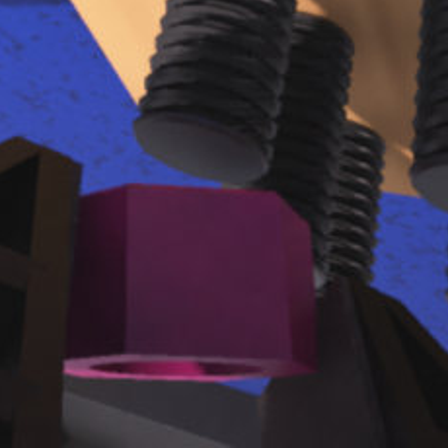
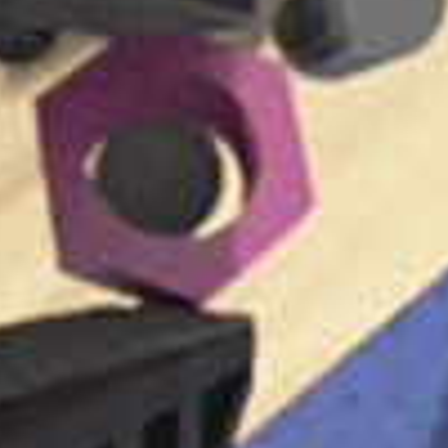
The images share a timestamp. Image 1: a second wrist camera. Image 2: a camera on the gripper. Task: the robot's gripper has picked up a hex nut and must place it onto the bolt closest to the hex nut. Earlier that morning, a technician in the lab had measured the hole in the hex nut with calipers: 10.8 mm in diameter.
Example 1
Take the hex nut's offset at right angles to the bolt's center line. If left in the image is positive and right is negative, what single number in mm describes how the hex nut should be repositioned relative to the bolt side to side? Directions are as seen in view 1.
-0.7 mm
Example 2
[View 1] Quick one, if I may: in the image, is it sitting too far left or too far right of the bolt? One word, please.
left
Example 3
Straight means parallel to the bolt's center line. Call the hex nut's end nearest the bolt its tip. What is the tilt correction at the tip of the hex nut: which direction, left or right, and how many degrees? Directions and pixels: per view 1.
Right, 15°
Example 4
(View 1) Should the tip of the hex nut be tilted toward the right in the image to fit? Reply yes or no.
yes
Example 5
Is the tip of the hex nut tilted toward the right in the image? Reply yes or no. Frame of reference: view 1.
no
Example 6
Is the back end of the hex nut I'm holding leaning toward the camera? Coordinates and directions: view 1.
No.
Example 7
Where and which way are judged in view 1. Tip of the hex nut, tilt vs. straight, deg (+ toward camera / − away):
6°
